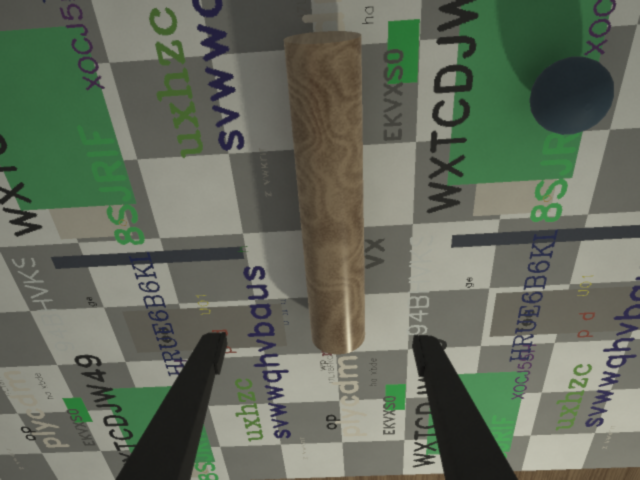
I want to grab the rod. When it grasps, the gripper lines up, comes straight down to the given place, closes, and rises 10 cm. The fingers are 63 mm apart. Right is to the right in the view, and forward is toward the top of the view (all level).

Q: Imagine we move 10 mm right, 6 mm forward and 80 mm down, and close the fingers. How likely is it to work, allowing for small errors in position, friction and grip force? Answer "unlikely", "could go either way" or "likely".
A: could go either way

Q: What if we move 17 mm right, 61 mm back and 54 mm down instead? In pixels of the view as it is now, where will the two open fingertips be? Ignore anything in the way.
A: (292, 352) and (416, 354)
